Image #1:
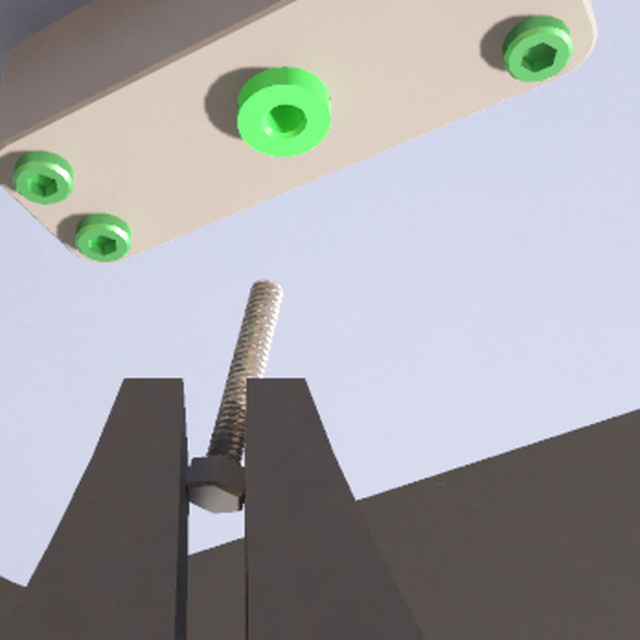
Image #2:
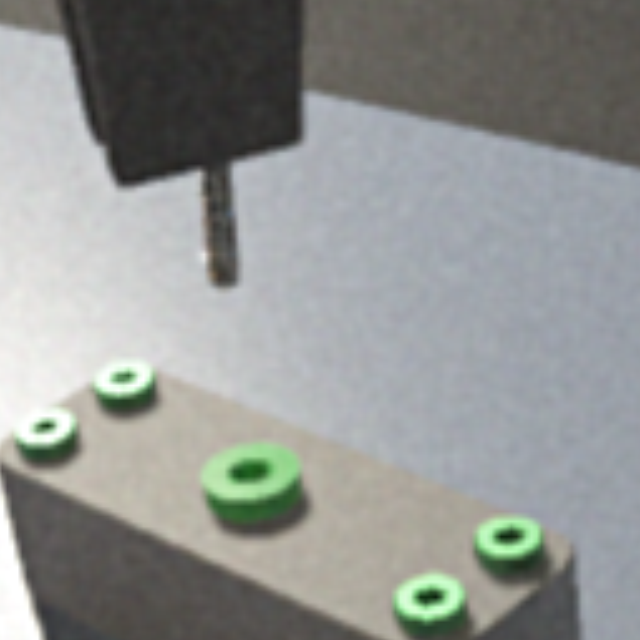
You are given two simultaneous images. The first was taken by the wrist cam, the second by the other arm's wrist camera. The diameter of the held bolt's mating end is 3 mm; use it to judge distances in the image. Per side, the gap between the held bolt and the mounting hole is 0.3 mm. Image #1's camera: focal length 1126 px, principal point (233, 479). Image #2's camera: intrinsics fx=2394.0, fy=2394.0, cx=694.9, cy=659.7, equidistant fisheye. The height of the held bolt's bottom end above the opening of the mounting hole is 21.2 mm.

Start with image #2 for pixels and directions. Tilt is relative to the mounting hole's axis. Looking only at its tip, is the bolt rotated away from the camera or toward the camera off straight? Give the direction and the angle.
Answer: Away from the camera, 12°
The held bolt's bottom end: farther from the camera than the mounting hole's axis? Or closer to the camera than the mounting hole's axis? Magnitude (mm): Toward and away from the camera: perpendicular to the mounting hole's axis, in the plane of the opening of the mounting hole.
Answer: closer, 2.0 mm
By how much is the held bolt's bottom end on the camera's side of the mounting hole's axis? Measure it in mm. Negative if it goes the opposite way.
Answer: 2.0
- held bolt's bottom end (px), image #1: (267, 289)
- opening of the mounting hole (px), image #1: (284, 121)
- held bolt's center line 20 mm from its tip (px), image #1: (218, 480)
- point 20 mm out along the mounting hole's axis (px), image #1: (289, 279)
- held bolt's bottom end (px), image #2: (224, 280)
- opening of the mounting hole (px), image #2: (250, 471)
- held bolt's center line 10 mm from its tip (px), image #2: (216, 189)
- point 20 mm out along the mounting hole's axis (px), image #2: (221, 282)
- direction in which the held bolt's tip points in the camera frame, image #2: [-0.07, 0.65, 0.76]
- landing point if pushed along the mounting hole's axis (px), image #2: (255, 482)
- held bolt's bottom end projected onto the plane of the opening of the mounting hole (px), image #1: (264, 121)
